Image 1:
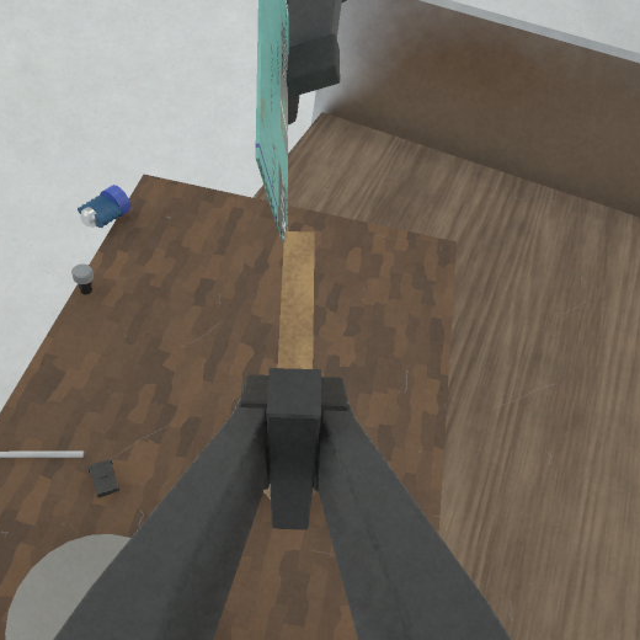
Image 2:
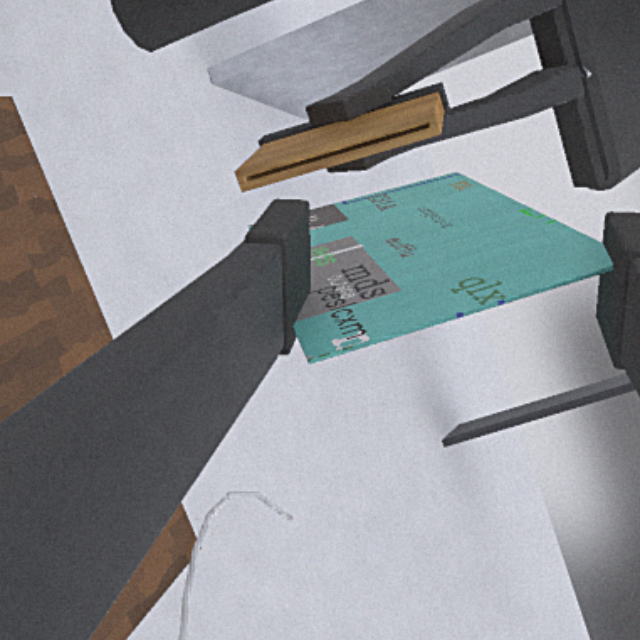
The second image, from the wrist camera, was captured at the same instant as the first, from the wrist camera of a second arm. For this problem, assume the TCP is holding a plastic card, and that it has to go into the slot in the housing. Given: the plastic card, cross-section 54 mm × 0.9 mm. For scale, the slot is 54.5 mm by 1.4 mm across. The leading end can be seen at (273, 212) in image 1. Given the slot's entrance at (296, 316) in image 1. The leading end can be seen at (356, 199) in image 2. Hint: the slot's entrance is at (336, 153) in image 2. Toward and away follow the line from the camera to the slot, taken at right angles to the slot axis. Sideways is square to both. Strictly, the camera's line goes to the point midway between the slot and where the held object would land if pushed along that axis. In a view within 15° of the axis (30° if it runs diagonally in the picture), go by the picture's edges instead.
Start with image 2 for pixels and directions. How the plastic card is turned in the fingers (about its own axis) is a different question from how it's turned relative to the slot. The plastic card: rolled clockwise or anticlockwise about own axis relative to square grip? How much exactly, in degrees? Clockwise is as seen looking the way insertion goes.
13° anticlockwise
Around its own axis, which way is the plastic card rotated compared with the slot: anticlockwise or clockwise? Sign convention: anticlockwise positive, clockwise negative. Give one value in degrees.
-7
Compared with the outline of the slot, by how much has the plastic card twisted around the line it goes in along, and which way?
Clockwise, 7°.
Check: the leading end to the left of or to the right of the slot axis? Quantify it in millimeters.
10.3 mm right
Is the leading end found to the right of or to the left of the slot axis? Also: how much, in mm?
10.3 mm right
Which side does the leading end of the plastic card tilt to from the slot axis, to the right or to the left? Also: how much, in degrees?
15° left
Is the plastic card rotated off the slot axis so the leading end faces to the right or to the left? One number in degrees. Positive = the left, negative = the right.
15
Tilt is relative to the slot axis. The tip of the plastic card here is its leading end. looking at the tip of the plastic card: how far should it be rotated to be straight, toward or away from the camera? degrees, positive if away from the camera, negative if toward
-14°
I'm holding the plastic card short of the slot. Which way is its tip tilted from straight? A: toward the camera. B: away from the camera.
B
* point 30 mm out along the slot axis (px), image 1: (299, 231)
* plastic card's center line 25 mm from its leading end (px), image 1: (274, 129)
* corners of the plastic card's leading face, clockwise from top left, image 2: (253, 223), (451, 172), (452, 176), (254, 227)
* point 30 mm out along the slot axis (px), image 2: (318, 181)
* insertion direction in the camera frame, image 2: [0.03, -0.28, 0.96]
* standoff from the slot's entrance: 29.5 mm
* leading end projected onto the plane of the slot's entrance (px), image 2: (369, 169)
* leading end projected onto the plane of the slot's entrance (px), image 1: (268, 297)
